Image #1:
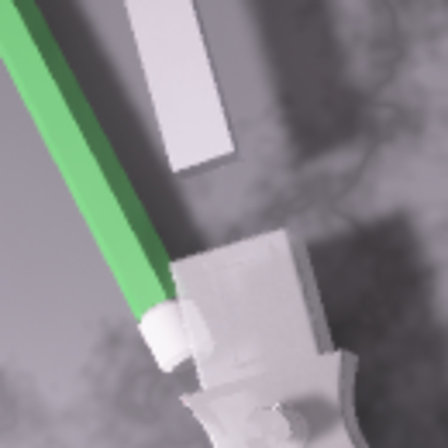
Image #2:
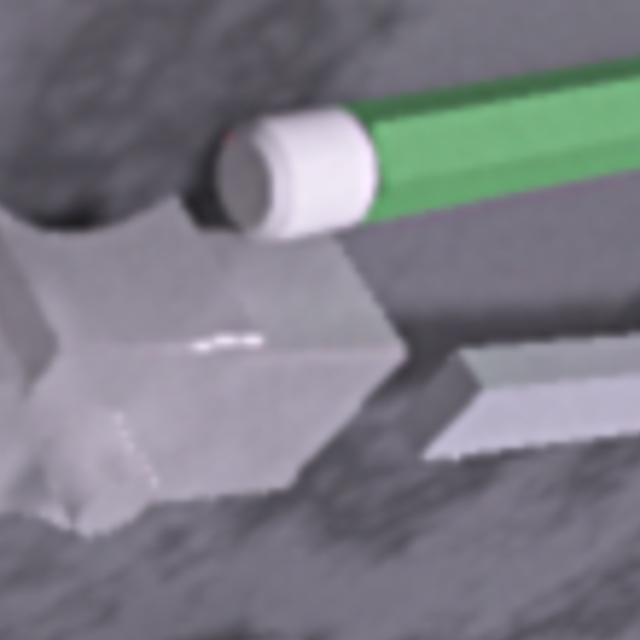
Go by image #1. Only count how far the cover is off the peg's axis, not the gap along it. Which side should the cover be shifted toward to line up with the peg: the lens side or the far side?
the lens side
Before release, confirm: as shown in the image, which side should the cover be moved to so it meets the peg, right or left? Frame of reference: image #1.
Left
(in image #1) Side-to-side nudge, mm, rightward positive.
-1 mm
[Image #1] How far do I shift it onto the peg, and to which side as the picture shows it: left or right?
1 mm to the left
